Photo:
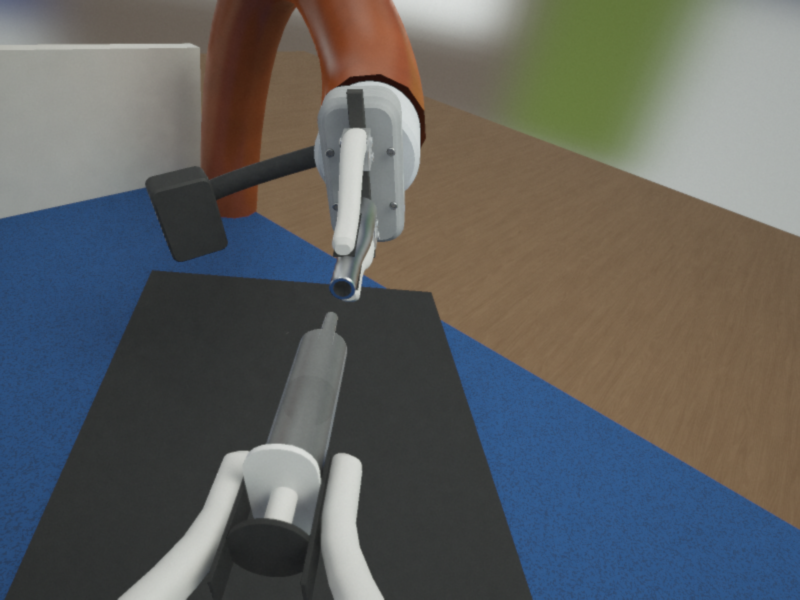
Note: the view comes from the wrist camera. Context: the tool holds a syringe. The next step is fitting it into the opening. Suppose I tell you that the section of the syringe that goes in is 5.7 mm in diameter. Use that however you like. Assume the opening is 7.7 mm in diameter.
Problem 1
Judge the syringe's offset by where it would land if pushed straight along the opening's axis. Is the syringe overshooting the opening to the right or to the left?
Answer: left

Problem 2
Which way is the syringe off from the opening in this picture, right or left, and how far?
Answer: Left, 1 mm

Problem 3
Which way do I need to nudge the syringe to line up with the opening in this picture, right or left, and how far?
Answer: Right, 1 mm
